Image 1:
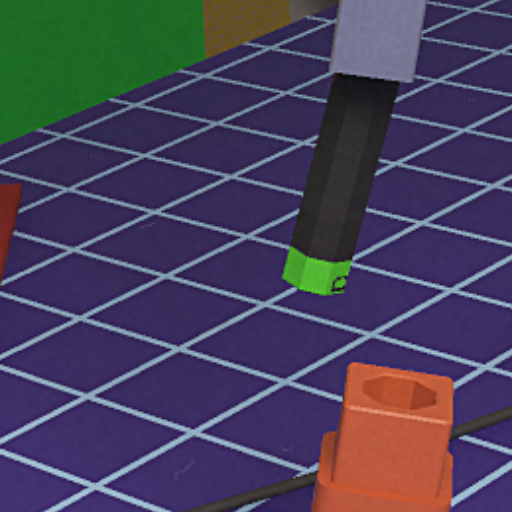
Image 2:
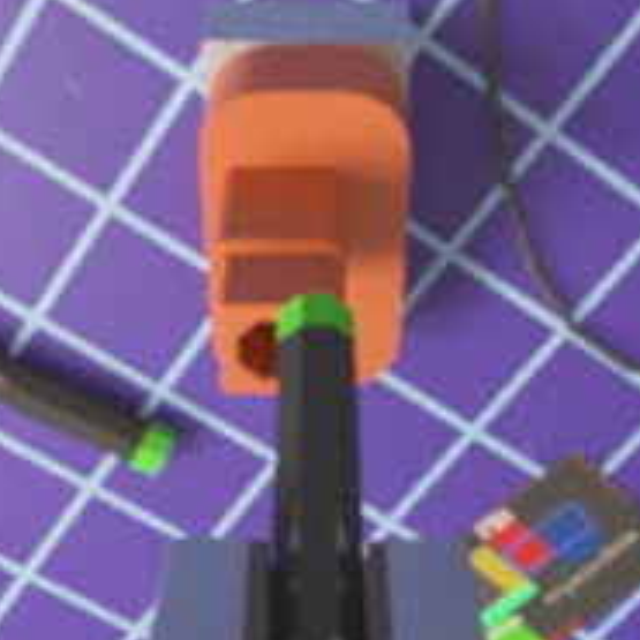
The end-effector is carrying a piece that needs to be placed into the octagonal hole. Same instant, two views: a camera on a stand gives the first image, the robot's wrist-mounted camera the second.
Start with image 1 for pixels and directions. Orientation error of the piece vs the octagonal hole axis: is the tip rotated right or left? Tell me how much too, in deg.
left, 5°
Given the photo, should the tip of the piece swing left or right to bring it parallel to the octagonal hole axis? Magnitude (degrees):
right, 5°
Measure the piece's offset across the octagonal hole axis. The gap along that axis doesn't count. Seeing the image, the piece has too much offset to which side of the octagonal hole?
The left
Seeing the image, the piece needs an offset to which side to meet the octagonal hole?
The right
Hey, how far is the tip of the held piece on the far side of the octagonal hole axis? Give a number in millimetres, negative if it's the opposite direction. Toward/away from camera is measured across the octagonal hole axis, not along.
5.5
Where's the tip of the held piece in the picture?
(313, 281)
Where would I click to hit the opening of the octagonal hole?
(399, 391)
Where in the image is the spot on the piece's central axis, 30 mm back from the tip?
(360, 101)
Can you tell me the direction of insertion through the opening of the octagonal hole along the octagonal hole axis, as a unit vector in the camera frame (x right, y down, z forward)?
[-0.08, 0.90, 0.42]
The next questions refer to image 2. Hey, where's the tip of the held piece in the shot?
(317, 321)
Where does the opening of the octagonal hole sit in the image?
(276, 351)
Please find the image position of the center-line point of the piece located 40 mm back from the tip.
(317, 587)
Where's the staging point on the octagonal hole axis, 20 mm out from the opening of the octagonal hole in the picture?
(271, 447)
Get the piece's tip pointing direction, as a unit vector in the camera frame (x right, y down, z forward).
[0.00, -0.69, 0.72]
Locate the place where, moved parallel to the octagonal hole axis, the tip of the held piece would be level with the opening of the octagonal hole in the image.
(317, 262)
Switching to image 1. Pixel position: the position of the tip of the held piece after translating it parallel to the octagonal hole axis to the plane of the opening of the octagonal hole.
(300, 358)
